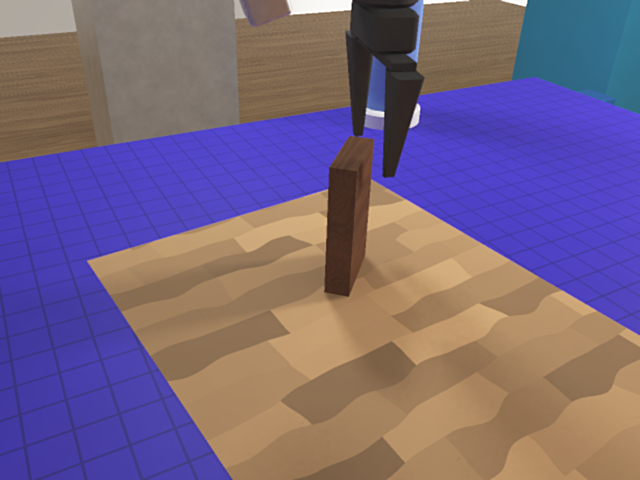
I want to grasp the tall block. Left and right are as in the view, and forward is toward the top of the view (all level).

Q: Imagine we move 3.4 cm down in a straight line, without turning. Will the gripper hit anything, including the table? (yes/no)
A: no
